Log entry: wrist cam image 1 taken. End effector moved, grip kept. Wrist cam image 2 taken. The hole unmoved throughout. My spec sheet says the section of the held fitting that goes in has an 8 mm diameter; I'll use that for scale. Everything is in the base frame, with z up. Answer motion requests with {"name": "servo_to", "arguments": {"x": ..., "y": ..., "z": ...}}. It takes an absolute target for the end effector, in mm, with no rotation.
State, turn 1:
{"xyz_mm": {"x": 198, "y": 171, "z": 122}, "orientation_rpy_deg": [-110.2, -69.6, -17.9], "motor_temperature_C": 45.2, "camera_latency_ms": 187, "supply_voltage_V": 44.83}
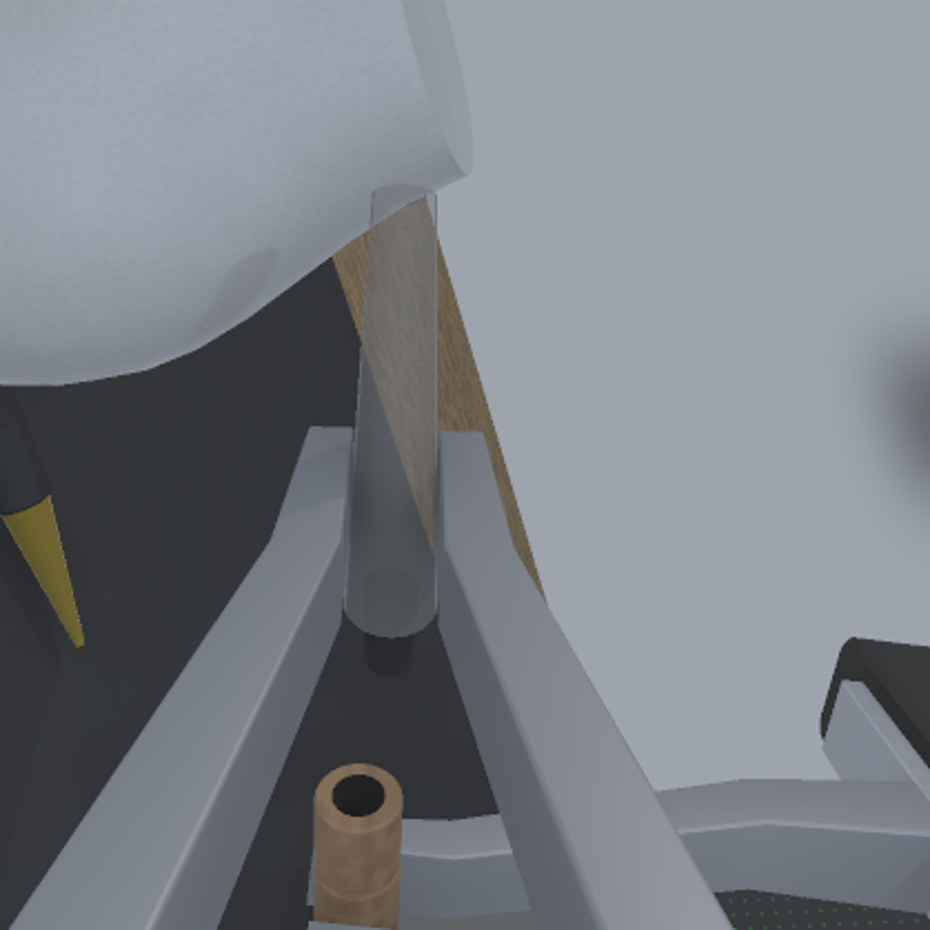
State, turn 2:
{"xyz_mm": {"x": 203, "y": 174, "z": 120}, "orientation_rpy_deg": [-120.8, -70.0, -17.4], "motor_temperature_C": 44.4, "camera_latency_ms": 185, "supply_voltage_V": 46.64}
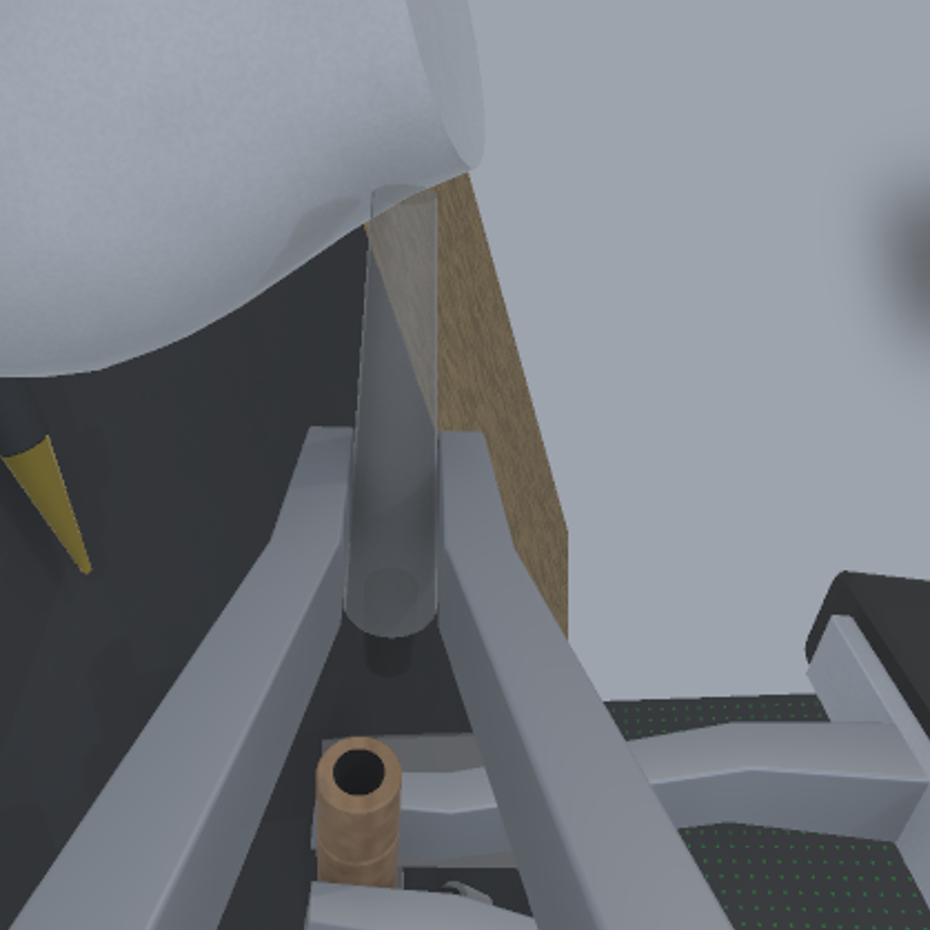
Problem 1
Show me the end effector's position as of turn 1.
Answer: {"x": 198, "y": 171, "z": 122}
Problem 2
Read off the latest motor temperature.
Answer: 44.4 C
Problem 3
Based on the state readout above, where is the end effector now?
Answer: {"x": 203, "y": 174, "z": 120}
